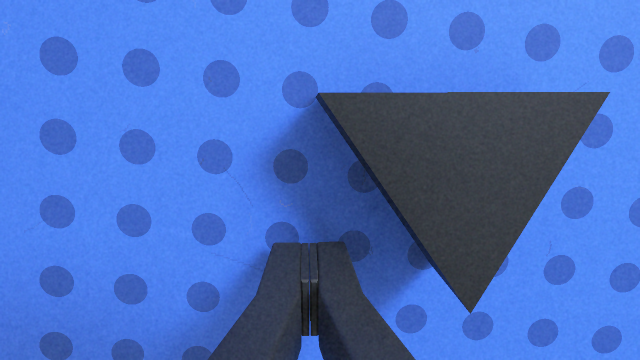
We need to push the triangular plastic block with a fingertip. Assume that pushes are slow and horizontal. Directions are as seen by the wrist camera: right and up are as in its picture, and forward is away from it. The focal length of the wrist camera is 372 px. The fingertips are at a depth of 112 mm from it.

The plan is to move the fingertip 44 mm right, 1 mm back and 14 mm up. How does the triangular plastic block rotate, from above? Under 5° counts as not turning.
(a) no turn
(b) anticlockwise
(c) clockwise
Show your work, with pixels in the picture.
The push goes from (309, 267) to (457, 221).
In the picture, it goes mostly right.
The center of mass is at (443, 162). Projected to the push's height, it's at (432, 158).
The push's line passes below the center of mass.
Pushing right, below the center of mass, turns it counterclockwise.
Answer: b

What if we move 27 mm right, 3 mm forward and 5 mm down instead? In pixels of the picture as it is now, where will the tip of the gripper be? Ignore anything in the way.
(397, 281)

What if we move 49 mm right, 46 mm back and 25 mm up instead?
(576, 187)

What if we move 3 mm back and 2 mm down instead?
(308, 276)

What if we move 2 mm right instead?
(316, 267)
